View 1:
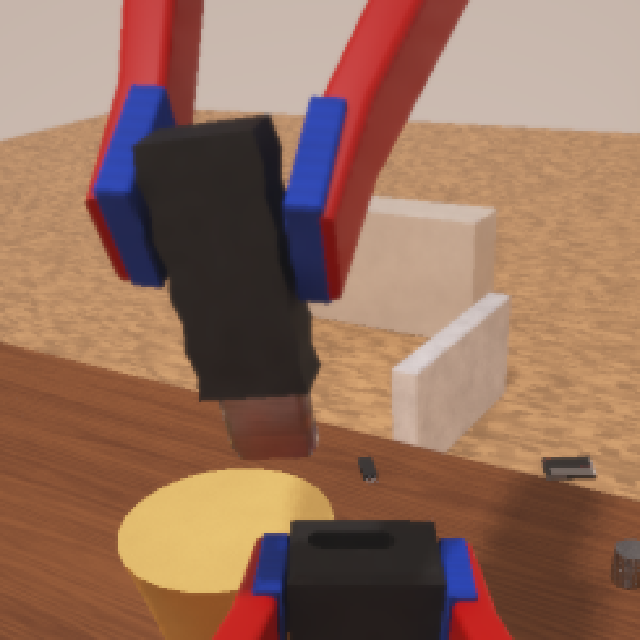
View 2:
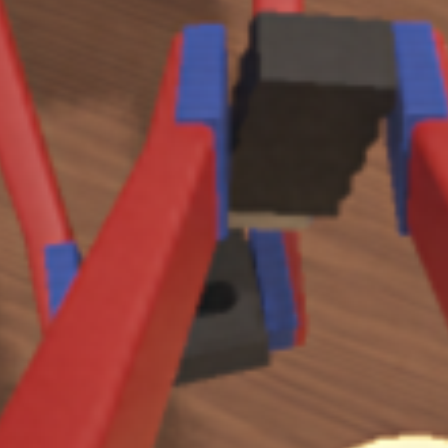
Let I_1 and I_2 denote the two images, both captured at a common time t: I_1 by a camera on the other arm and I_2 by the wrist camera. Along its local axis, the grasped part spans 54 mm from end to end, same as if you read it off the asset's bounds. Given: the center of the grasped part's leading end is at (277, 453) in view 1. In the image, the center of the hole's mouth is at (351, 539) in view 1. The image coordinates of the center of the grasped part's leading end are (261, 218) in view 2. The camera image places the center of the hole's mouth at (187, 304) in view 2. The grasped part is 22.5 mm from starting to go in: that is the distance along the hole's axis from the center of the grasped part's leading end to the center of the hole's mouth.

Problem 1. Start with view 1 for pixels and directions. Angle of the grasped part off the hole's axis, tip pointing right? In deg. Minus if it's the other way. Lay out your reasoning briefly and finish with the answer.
Tip at (277, 453)
50 mm back along its center line: (209, 161)
If it were straight, that would be at (271, 156)
The difference has a component of 61.4 px left
At about 6.79 px/mm, that's 61.4 / 6.79 = 9.0 mm
Its rear end leans asin(9.0 / 50) = 10° that way, so its tip points right
So: 10
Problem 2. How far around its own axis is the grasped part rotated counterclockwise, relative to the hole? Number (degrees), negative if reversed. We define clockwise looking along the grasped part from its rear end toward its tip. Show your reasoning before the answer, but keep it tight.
Across its tip, its midline runs from (241, 454) to (314, 451)
Matched to the hole, that would run from (239, 458) to (314, 447)
So it's rolled about 11° clockwise
So: -11
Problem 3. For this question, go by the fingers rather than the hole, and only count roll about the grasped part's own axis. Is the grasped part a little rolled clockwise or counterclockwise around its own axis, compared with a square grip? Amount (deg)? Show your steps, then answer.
Across its tip, its midline runs from (241, 454) to (314, 451)
Square in the fingers, that would run from (241, 454) to (314, 451)
So it's rolled about 0°
So: 0 degrees
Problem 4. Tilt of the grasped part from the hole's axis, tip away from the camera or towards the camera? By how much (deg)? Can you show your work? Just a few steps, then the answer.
If it were straight, the grasped part would be seen about 61° from end-on
It's seen about 61° from end-on
Its rear end leans 61 - 61 = 0°
So: 0 degrees
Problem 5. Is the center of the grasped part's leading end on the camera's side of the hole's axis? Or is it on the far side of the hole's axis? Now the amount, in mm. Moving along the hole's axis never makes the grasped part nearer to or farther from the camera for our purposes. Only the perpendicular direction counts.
Camera's side, 4.5 mm
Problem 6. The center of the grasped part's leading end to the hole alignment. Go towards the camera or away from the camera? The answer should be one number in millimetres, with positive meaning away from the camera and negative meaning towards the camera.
4.5
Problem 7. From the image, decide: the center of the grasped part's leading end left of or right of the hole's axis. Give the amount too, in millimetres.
Left, 14.7 mm
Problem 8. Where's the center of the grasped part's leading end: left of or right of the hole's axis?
Left
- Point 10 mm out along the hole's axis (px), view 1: (353, 498)
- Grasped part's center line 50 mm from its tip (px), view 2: (321, 65)
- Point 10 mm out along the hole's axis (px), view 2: (184, 286)
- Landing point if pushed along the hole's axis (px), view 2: (263, 263)
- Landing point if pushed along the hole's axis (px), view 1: (279, 551)
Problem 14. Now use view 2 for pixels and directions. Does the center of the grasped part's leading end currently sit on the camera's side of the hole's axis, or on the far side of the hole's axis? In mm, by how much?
Far side, 5.5 mm
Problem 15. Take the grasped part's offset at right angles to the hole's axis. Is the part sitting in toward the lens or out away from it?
out
